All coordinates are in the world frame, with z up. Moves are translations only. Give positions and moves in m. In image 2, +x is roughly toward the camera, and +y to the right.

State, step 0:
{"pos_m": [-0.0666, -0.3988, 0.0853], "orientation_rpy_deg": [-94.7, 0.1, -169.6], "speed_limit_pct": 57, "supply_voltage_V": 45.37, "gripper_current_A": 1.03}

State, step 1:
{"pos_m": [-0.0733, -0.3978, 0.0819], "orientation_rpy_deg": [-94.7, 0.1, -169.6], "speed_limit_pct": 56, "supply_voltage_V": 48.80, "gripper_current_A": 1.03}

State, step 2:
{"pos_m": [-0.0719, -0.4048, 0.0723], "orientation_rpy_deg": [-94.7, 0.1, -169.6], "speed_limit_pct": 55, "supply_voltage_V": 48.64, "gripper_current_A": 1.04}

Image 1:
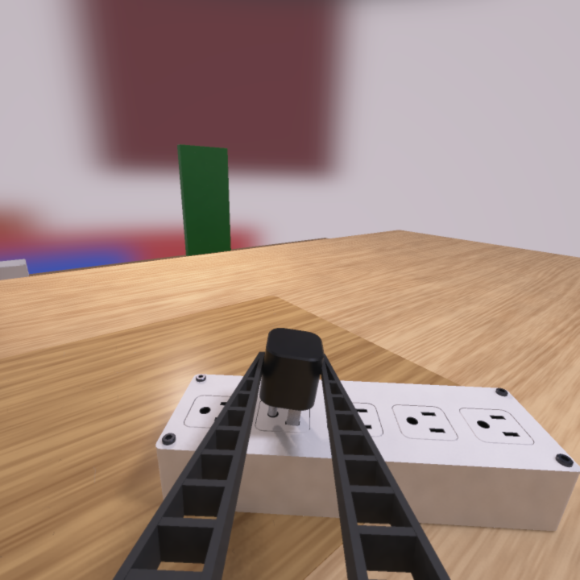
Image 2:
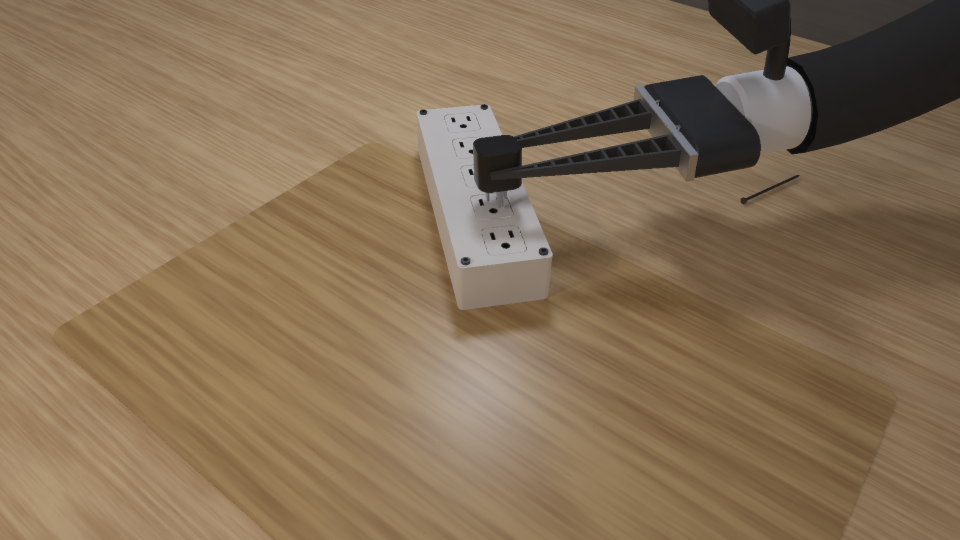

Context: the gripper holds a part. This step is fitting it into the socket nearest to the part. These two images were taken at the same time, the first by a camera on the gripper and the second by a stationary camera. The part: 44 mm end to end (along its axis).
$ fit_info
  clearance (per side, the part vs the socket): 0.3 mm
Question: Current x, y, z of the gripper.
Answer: [-0.0719, -0.4048, 0.0723]
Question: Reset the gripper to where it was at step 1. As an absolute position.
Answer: [-0.0733, -0.3978, 0.0819]
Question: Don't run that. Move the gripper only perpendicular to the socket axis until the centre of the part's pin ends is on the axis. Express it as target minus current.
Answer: [0.0005, -0.0045, 0.0000]
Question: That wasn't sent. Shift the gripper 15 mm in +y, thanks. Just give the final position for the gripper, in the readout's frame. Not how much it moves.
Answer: [-0.0719, -0.3898, 0.0723]
